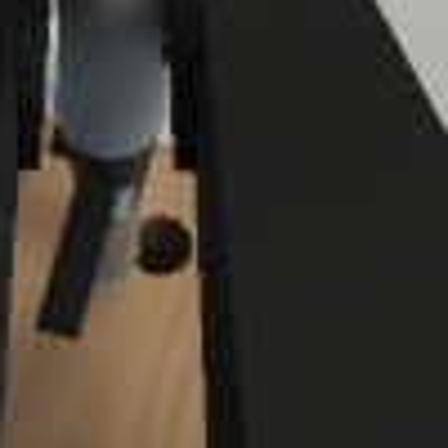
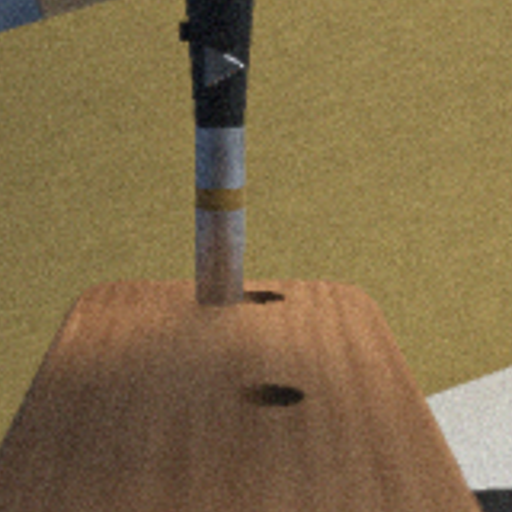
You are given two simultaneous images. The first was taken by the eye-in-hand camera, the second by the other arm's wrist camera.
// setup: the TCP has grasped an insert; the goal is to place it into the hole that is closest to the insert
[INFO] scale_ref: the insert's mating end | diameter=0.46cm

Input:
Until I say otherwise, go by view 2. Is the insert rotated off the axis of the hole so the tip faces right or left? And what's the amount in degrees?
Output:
0 deg

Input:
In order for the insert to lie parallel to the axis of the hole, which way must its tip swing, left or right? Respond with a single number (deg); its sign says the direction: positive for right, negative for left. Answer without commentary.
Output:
0

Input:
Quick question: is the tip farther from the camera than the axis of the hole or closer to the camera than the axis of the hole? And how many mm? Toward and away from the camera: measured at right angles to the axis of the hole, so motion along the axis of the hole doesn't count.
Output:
Closer, 2 mm

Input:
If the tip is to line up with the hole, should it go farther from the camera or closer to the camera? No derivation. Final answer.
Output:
Farther
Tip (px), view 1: [108, 256]
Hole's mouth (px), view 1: [160, 245]
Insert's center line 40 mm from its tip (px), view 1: [111, 43]
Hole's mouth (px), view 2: [258, 296]
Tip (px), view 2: [219, 300]
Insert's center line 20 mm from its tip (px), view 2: [219, 88]
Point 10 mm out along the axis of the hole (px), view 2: [259, 194]
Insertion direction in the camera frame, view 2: [0.00, 0.97, 0.26]
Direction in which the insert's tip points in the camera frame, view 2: [0.00, 0.97, 0.26]
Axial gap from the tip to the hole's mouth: 0 mm
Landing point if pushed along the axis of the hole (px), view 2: [219, 301]
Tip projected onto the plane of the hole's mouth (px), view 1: [108, 256]

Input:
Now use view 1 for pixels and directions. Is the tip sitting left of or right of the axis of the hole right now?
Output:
Left

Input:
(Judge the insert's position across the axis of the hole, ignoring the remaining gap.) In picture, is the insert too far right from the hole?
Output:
No
